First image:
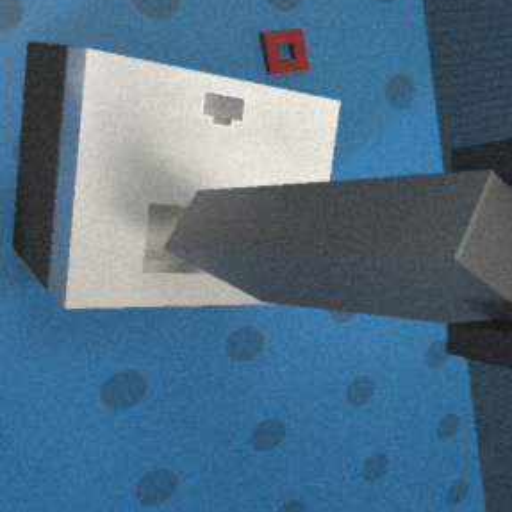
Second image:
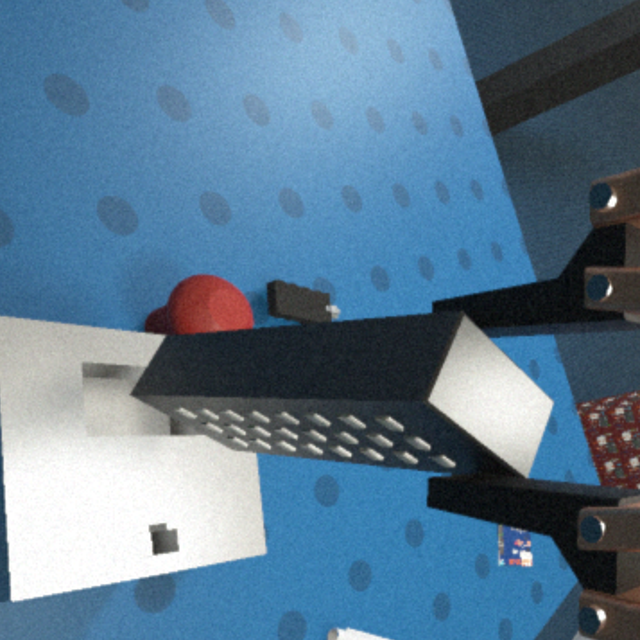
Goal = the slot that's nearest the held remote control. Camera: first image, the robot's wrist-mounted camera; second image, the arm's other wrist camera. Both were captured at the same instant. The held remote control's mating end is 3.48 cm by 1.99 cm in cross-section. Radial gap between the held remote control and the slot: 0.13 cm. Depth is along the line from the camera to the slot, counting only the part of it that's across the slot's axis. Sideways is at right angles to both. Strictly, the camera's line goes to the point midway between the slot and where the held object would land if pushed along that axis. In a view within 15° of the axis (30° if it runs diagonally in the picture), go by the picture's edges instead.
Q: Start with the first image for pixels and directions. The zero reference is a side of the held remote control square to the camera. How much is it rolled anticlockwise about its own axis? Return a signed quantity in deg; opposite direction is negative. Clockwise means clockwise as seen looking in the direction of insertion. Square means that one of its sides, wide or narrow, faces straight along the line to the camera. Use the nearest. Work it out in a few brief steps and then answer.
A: Across its tip, its midline runs from (215, 275) to (245, 222)
Square to the camera, that would run from (229, 278) to (231, 218)
So it's rolled about 28° clockwise
Answer: -28
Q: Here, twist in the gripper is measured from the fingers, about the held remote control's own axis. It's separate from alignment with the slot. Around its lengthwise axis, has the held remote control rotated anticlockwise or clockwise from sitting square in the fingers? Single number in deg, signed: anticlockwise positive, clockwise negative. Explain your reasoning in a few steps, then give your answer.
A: Across its tip, its midline runs from (215, 275) to (245, 222)
Square in the fingers, that would run from (229, 278) to (231, 218)
So it's rolled about 28° clockwise
Answer: -28
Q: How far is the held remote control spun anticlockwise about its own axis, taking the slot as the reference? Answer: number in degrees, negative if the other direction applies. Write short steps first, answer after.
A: Across its tip, its midline runs from (215, 275) to (245, 222)
Matched to the slot, that would run from (229, 278) to (231, 218)
So it's rolled about 28° clockwise
Answer: -28
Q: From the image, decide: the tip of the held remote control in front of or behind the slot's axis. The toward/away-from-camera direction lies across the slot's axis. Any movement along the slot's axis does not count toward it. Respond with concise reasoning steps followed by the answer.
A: The first image: tip at (230, 248), slot at (208, 241)
The second image: tip at (199, 395), slot at (147, 401)
Let g be the gap along the axis, d the offset away from the first image's camera, and s the offset downward in the first image
s ≈ -1.3 mm
In the first image it looks 6.3 mm out along the axis: 0.38 g + 0.92 d + 0.01 s = 6.3
In the second image it looks 13.6 mm out along the axis: 0.53 g - 0.57 d + 0.62 s = 13.6
Solving: g = 23.9 mm, d = -3.0 mm
Answer: In front
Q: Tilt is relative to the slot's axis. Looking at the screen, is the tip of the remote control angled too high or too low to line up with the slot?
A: Too low
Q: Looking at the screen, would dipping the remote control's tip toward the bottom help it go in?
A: No
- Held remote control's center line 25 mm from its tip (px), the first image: (275, 249)
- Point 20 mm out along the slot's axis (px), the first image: (231, 254)
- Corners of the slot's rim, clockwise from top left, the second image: (81, 361), (198, 370), (204, 435), (86, 436)
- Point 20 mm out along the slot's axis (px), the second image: (184, 388)
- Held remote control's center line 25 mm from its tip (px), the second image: (244, 396)
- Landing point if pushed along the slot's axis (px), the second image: (154, 409)
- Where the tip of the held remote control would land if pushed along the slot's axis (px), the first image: (203, 233)
